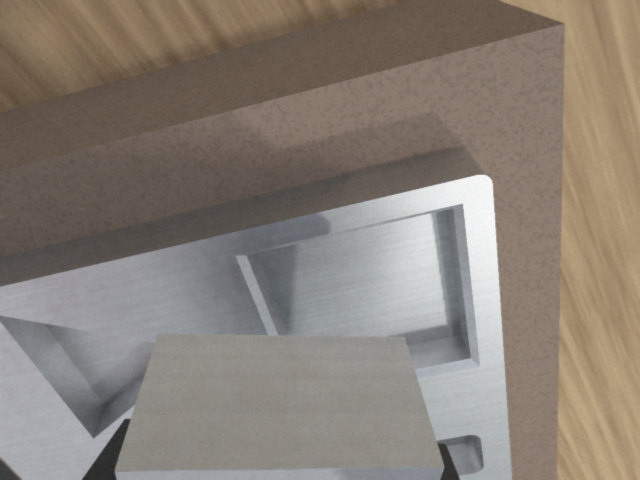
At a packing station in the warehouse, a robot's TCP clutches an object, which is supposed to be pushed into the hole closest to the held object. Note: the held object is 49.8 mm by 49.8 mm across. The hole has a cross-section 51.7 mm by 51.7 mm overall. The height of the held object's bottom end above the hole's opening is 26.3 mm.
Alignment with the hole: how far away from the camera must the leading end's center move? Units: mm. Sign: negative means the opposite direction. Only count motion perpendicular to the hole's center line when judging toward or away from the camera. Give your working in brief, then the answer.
Leading end at (280, 417), hole at (368, 315)
Gap along the axis ≈ 26.3 mm
Pushed straight in, it lands at (283, 336)
Its miss has a component of 15.6 px further from the camera
Scale that way ≈ 2.78 px/mm
Offset = 15.6 / 2.78 = 5.6 mm
Answer: -5.6
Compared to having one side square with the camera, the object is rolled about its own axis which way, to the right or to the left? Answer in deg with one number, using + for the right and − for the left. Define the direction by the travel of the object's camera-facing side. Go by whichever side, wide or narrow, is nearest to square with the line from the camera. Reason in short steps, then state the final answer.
Across its leading end, its midline runs from (168, 417) to (386, 416)
Square to the camera, that would run from (168, 419) to (387, 414)
So it's rolled about 2° to the right
Answer: 2
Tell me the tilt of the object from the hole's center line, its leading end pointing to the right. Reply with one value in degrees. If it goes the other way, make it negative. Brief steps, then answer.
Leading end at (280, 417)
10 mm back along its center line: (279, 456)
If it were straight, that would be at (278, 456)
The difference has a component of 1.6 px to the right
At about 4.73 px/mm, that's 1.6 / 4.73 = 0.3 mm
Its tail end leans asin(0.3 / 10) = 2° that way, so its leading end points to the left
Answer: -2
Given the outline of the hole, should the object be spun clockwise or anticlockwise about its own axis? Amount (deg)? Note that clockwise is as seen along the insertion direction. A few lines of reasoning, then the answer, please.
Across its leading end, its midline runs from (168, 417) to (386, 416)
Matched to the hole, that would run from (176, 439) to (386, 393)
So it's rolled about 18° clockwise
Answer: Anticlockwise, 18 degrees
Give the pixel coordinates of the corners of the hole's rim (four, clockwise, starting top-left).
(245, 260), (455, 212), (472, 363), (300, 396)
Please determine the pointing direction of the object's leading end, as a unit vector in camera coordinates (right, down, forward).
[-0.06, -0.52, 0.85]
